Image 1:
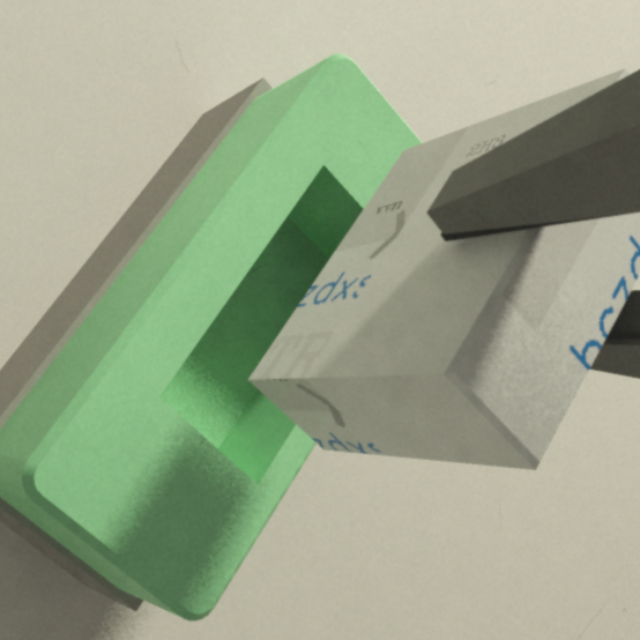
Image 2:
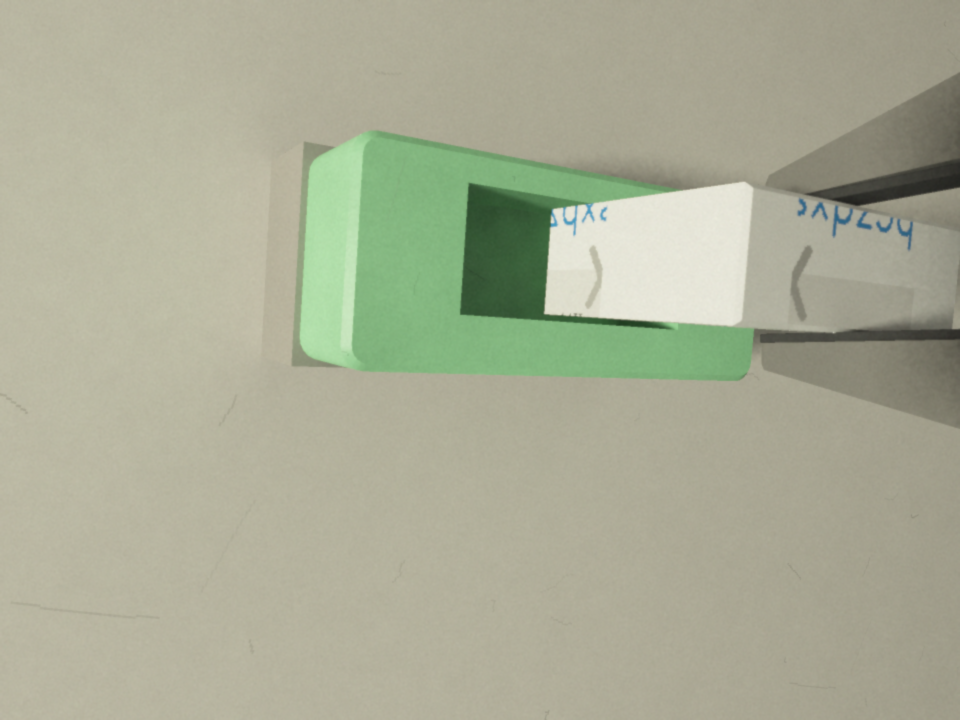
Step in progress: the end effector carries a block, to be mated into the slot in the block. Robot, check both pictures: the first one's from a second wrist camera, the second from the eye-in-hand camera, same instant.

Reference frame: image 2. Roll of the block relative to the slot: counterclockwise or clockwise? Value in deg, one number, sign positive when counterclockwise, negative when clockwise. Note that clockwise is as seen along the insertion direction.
0.3

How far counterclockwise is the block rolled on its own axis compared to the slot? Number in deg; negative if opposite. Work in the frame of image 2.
0.3

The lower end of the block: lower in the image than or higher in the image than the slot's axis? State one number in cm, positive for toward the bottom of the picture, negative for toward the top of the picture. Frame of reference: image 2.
0.28

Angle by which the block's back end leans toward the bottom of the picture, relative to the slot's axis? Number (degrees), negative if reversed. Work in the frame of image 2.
0.6

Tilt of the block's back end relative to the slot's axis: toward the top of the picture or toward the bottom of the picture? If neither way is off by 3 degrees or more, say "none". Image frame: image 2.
none

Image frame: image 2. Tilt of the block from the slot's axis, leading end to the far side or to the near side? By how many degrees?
near side, 1.1 degrees

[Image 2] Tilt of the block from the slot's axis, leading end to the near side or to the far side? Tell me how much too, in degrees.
near side, 1.1 degrees
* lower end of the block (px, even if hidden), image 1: [362, 295]
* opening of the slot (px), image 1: [291, 319]
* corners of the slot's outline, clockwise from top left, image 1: [323, 164], [404, 254], [257, 484], [159, 396]
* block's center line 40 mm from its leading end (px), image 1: [574, 261]
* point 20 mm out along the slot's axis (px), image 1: [362, 309]
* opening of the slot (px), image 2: [582, 263]
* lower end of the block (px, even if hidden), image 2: [653, 274]
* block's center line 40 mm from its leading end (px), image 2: [852, 271]
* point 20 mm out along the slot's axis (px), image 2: [646, 259]
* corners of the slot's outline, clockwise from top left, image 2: [468, 182], [686, 219], [677, 330], [459, 314]
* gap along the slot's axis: 2.24 cm
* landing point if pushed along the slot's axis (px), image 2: [581, 276]
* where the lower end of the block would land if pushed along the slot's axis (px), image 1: [282, 309]

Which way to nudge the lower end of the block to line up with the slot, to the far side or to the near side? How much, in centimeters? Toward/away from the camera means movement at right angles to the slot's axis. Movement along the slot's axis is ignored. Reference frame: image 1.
far side, 0.17 cm

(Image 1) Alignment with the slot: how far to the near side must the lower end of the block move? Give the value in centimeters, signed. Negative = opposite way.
-0.17
